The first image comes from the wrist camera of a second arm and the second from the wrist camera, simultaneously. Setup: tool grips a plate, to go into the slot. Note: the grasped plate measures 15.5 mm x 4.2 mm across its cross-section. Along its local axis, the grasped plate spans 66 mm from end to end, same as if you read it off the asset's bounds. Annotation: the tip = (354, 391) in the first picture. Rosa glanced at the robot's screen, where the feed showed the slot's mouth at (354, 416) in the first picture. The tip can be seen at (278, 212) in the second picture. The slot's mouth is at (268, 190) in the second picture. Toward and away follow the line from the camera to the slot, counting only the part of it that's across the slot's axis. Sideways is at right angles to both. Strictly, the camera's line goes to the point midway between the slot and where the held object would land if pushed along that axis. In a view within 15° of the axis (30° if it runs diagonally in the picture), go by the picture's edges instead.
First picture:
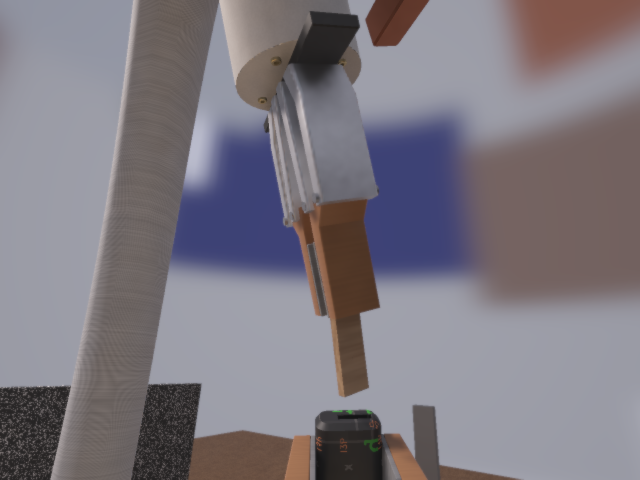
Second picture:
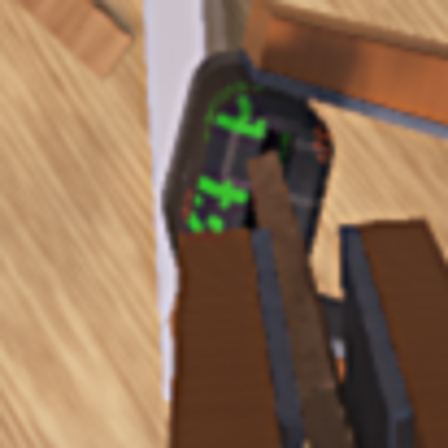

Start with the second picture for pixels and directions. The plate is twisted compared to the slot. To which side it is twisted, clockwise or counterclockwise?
Counterclockwise
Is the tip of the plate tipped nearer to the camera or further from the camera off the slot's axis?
nearer
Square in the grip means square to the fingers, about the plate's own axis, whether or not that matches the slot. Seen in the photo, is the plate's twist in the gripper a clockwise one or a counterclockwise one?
It's a counterclockwise twist.
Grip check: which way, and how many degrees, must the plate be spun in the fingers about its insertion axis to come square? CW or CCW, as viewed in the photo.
CW 16°
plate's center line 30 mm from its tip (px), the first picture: (346, 327)
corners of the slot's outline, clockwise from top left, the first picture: (337, 414), (370, 413), (372, 418), (338, 418)
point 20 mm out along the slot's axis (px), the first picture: (354, 372)
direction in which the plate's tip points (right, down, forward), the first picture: [0.11, 0.99, -0.10]
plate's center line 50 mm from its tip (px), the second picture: (320, 391)
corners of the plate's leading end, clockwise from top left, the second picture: (245, 160), (275, 150), (311, 263), (281, 274)
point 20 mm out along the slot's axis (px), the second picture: (289, 230)
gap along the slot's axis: 11.2 mm
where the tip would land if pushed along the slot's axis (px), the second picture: (267, 190)
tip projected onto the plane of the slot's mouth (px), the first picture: (354, 416)
